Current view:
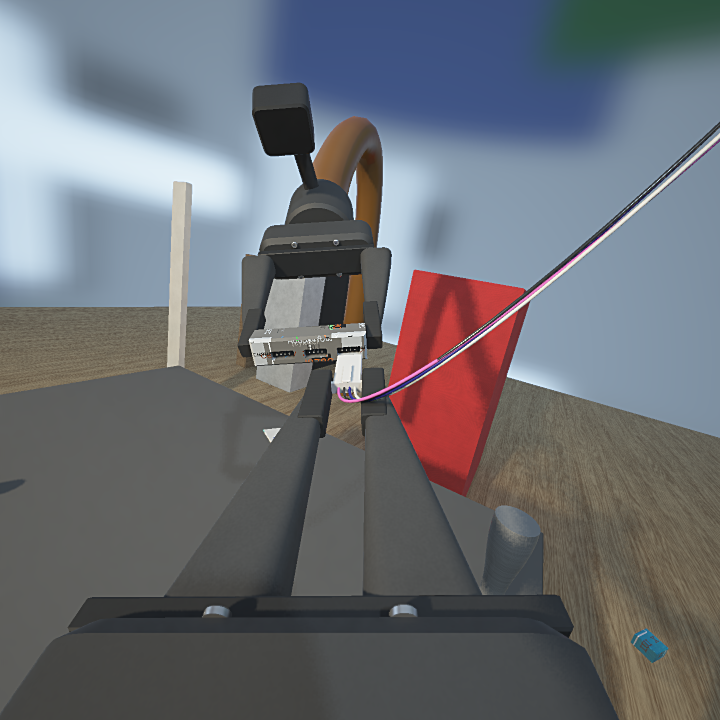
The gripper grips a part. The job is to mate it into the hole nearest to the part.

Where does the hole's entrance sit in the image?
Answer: (348, 351)
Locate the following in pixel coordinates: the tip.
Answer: (350, 358)
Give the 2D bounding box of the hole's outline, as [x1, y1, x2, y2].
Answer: [336, 346, 360, 356]
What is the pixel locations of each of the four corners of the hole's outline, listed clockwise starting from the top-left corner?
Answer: (336, 347), (359, 346), (360, 354), (337, 356)
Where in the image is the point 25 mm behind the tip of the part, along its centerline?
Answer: (347, 383)
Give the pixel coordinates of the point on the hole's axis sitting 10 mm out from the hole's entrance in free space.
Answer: (348, 359)
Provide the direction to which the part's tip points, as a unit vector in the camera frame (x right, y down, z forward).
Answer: [0.02, -0.47, 0.88]
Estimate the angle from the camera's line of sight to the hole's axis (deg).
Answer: 27°
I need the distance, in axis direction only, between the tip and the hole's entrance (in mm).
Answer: 19 mm
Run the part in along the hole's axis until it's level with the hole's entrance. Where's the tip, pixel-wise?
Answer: (349, 343)
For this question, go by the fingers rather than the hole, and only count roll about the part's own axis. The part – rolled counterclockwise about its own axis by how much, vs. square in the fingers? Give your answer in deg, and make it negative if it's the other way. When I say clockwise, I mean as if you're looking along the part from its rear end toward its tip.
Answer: 1
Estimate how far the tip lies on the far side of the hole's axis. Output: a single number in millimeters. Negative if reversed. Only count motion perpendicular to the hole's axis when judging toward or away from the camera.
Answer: -5
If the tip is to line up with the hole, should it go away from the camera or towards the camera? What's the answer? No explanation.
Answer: away
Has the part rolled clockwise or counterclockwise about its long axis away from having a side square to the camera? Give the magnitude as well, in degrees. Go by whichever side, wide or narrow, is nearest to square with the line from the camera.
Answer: counterclockwise, 10°
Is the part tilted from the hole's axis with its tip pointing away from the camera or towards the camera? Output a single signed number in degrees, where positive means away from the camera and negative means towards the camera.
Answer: 1
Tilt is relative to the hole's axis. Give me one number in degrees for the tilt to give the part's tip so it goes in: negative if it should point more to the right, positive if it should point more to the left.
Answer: +3°
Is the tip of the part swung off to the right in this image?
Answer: Yes.
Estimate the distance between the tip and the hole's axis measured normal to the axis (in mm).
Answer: 5 mm
